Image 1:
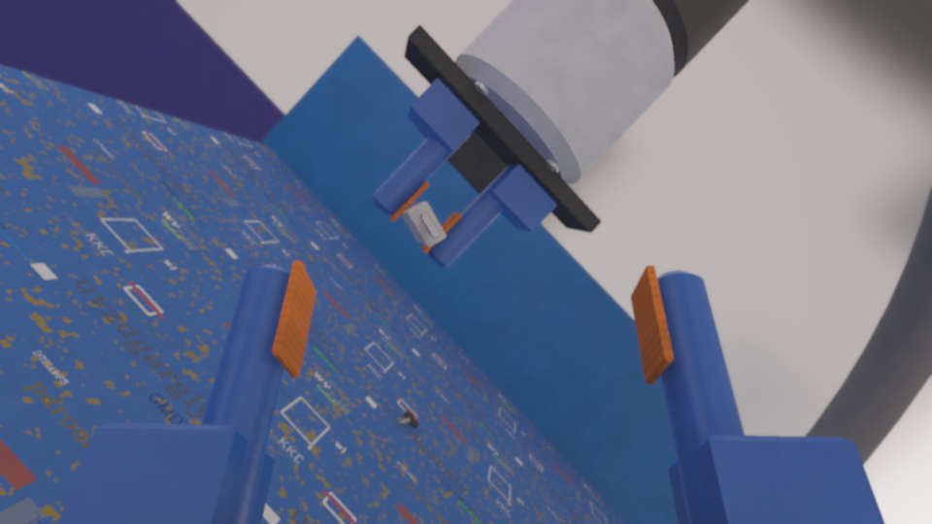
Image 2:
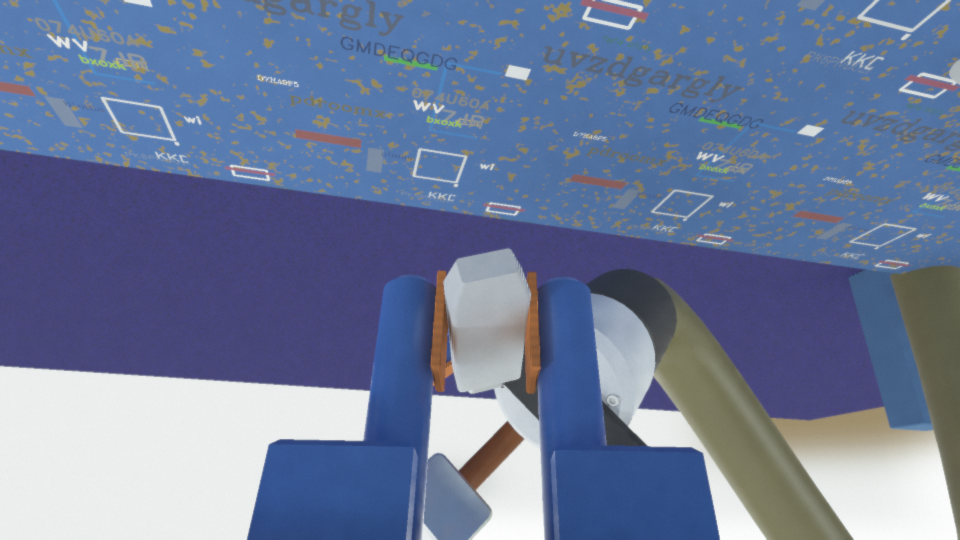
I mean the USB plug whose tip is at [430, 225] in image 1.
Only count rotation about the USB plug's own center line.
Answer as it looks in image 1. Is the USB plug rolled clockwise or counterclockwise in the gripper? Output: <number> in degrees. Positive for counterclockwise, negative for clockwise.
-15.4
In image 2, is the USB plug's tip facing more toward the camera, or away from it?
Away
